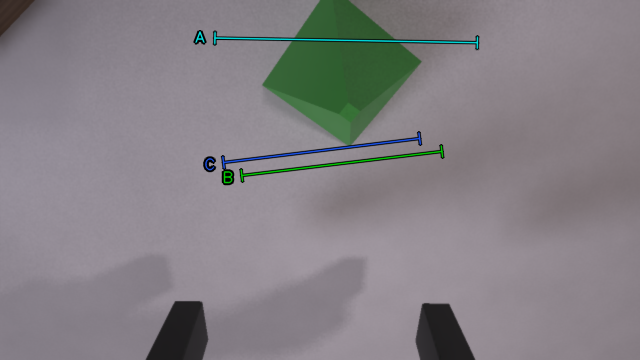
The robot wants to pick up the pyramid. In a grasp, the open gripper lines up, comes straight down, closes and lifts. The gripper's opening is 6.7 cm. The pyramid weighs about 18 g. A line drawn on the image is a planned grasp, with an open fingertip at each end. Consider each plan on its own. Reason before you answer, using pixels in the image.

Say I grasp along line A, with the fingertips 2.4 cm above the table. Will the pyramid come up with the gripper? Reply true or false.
Open fingertips: (214, 38) and (477, 42)
Way in: clear.
The fingers overlap it by 1.0 cm from their tips.
They meet a corner or a slope.
That's too steep for friction to hold.
Answer: false

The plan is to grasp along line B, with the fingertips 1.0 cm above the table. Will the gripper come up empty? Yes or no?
Open fingertips: (241, 175) and (441, 151)
Way in: clear.
The fingers overlap it by 0.2 cm from their tips.
They only catch its edge, so the first finger pushes it aside.
Answer: Yes
